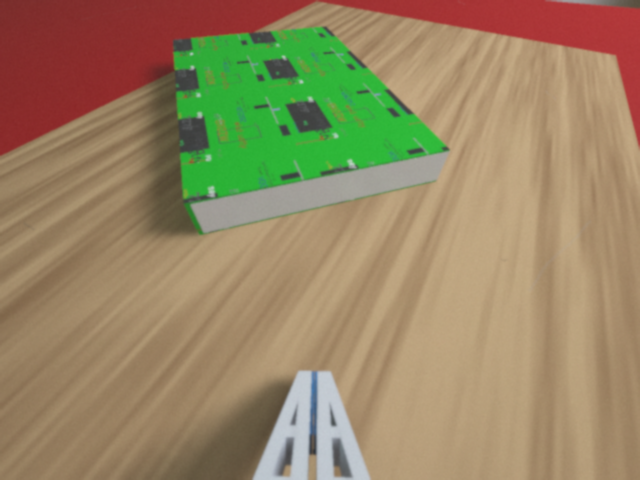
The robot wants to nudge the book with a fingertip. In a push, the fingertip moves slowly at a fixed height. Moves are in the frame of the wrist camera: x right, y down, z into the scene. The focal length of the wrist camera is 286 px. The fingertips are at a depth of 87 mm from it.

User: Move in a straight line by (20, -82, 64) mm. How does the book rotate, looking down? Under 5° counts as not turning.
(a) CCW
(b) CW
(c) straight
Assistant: a

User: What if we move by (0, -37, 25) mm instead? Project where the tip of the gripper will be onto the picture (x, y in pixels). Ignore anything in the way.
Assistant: (315, 253)

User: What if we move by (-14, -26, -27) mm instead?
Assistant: (245, 318)

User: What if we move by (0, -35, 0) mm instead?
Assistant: (314, 264)
